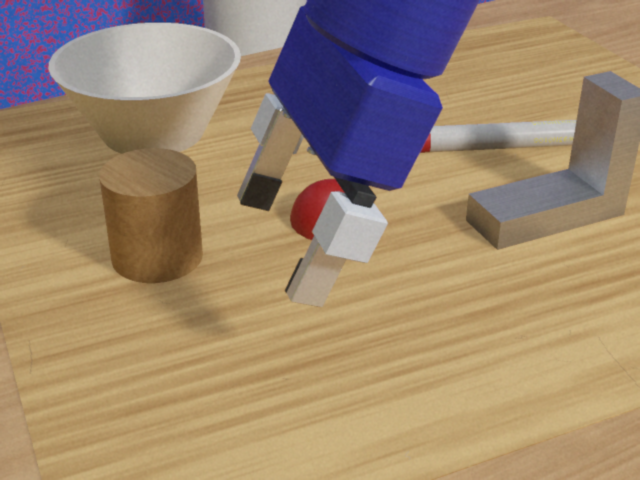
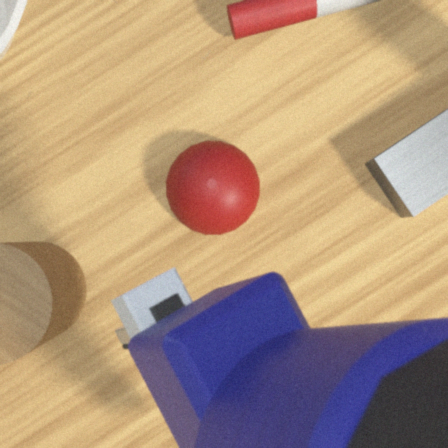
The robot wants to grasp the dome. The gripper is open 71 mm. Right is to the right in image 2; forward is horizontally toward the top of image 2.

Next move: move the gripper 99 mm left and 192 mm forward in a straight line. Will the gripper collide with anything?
Yes.
